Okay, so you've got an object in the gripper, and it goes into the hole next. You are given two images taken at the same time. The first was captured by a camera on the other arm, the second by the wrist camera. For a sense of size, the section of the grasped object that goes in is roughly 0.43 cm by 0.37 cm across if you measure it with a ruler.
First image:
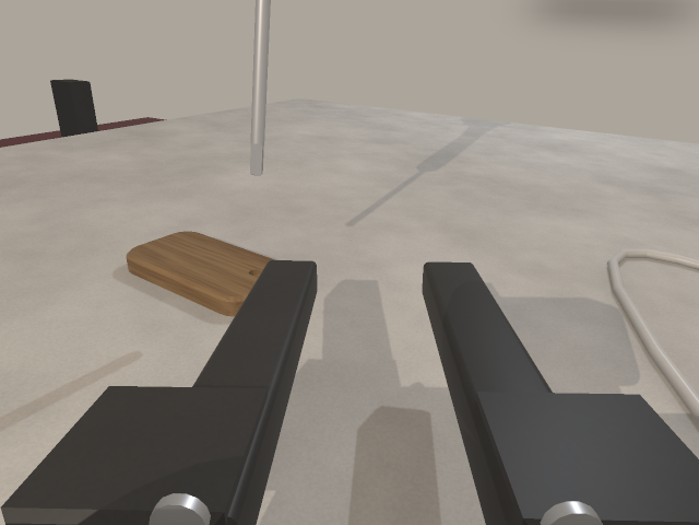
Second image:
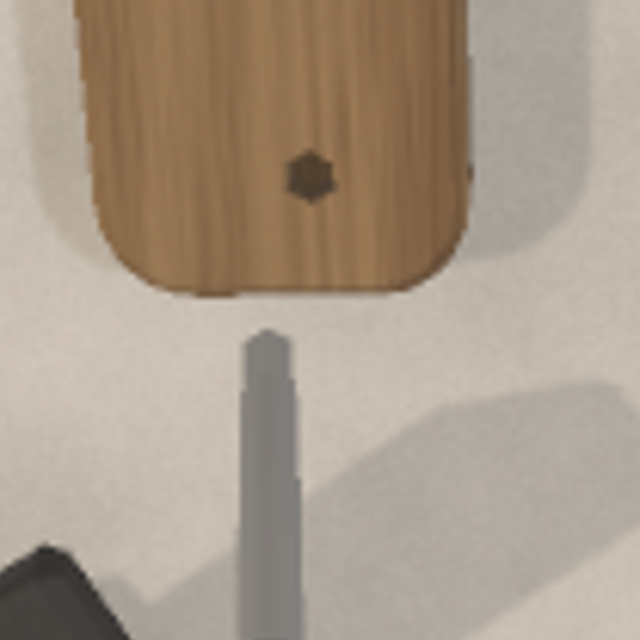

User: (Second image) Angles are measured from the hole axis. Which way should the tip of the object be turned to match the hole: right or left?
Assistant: Right
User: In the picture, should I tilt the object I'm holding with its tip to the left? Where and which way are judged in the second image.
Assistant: No
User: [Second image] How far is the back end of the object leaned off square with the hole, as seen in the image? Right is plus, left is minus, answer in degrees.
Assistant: 5°
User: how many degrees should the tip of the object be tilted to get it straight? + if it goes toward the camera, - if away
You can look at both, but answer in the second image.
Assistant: +2°
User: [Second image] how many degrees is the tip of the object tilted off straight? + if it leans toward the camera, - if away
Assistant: -2°
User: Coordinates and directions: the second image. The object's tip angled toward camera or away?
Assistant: away
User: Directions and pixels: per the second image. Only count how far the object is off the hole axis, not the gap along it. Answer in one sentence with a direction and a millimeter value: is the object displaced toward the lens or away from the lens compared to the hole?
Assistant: It is displaced 2.2 mm away from the lens.
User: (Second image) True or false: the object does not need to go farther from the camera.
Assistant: True
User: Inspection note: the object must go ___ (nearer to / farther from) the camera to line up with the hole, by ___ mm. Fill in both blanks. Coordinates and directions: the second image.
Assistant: Nearer to, 2.2 mm
